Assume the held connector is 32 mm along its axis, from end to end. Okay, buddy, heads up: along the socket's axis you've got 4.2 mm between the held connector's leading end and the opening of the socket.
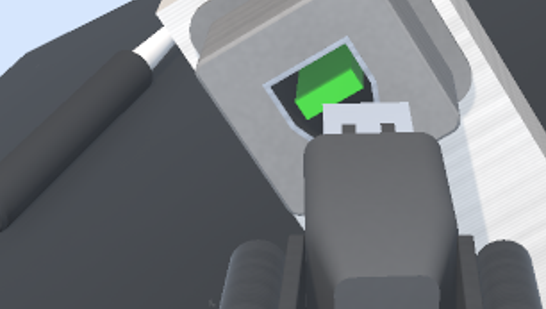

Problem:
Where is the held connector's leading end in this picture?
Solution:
[365, 137]
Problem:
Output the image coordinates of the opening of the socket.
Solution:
[329, 97]
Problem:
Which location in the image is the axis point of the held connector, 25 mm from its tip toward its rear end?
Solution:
[381, 276]
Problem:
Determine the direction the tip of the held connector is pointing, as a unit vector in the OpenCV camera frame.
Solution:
[-0.06, -0.43, 0.90]
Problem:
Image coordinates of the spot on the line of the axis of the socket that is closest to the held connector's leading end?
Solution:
[328, 112]
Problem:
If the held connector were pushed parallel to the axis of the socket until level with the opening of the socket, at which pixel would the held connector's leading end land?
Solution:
[365, 121]
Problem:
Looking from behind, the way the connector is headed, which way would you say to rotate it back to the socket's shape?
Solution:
Counterclockwise.
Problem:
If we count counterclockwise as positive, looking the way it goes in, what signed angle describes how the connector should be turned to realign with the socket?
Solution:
31°
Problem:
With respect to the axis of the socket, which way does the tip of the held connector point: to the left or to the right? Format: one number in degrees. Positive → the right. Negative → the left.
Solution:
-3
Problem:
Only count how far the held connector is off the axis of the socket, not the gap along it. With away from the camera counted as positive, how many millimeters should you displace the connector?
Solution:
-2.3 mm
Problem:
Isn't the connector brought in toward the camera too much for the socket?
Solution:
No
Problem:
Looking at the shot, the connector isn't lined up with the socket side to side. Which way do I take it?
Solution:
Left
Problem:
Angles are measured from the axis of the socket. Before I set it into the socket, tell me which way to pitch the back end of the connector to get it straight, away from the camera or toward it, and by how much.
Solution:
Toward the camera by 4°
